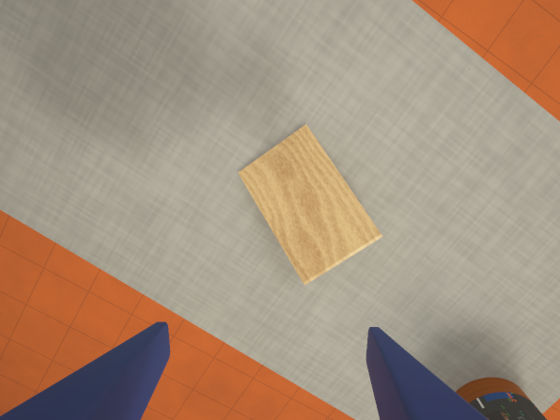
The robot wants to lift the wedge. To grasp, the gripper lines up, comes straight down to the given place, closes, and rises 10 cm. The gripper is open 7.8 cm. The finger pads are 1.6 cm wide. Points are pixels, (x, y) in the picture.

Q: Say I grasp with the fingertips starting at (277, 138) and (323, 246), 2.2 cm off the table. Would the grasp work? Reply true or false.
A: false
